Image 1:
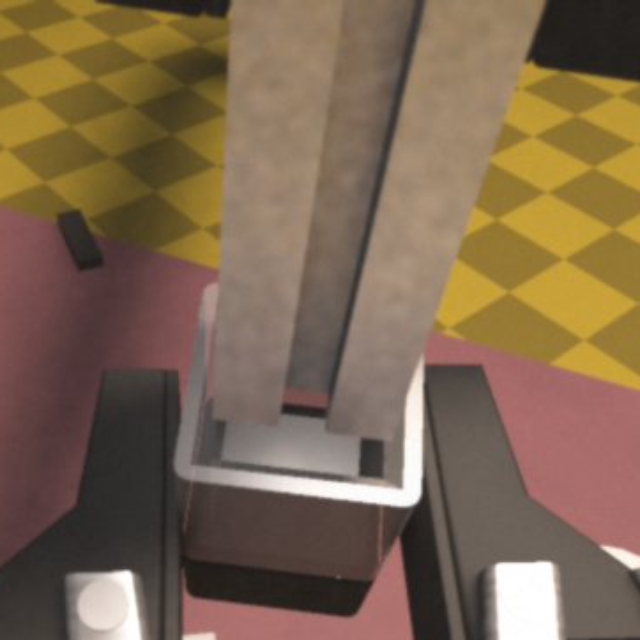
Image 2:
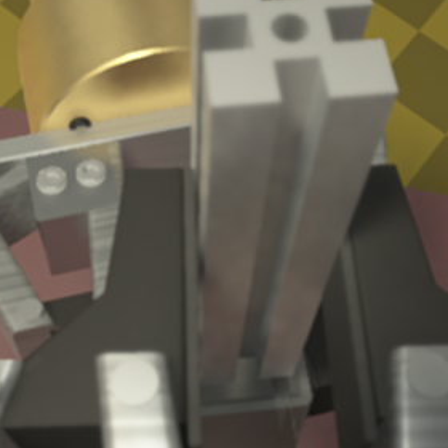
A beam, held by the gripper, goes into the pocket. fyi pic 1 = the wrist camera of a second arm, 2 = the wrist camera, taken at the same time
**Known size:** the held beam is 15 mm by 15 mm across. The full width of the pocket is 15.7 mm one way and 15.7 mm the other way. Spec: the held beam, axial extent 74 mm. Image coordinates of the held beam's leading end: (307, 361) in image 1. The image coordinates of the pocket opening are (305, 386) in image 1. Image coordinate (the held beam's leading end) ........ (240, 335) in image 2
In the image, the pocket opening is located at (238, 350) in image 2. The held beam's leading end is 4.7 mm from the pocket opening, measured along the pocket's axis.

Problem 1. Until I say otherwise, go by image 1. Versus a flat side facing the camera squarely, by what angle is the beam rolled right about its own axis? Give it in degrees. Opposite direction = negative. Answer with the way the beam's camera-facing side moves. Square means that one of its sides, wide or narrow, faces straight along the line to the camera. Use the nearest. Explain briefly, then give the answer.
Across its tip, its midline runs from (223, 351) to (392, 371)
Square to the camera, that would run from (224, 346) to (392, 376)
So it's rolled about 4° right
So: 4
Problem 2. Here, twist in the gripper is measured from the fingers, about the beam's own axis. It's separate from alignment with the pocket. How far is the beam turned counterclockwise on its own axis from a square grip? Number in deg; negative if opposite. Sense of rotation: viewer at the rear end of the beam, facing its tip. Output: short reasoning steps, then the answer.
Across its tip, its midline runs from (223, 351) to (392, 371)
Square in the fingers, that would run from (224, 346) to (392, 376)
So it's rolled about 5° counterclockwise
So: 5
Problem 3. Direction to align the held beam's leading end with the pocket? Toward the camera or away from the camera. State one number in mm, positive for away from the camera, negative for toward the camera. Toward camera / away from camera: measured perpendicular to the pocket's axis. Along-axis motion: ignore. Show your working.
Image 1: tip at (307, 361), pocket at (305, 386)
Image 2: tip at (240, 335), pocket at (238, 350)
Let g be the gap along the axis, d the offset away from image 1's camera, and s the offset to the right in image 1
s ≈ -0.2 mm
In image 1 it looks 2.2 mm out along the axis: 0.52 g + 0.86 d = 2.2
In image 2 it looks 2.3 mm out along the axis: 0.45 g - 0.88 d - 0.14 s = 2.3
Solving: g = 4.6 mm, d = -0.2 mm
So: 0.2
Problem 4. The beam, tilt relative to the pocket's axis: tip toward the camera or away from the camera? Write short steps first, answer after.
If it were straight, the beam would be seen about 33° from end-on
It's seen about 40° from end-on
Its rear end leans 40 - 33 = 7° away from the camera, so its tip points toward the camera
So: toward
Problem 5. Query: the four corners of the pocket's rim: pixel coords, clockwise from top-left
(231, 308), (392, 326), (386, 472), (210, 451)
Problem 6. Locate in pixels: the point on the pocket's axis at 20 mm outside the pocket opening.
(330, 247)
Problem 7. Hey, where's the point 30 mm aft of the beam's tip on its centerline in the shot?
(365, 46)
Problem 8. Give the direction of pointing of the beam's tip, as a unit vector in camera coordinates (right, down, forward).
[-0.04, 0.59, 0.81]
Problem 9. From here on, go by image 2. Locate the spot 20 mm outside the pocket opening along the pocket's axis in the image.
(244, 289)
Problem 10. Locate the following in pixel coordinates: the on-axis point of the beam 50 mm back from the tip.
(265, 177)
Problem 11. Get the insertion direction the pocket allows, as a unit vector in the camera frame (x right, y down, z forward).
[-0.02, 0.61, 0.79]
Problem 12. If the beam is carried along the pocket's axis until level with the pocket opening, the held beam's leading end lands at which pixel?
(239, 348)
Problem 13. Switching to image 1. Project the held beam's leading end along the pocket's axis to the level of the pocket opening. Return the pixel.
(302, 388)
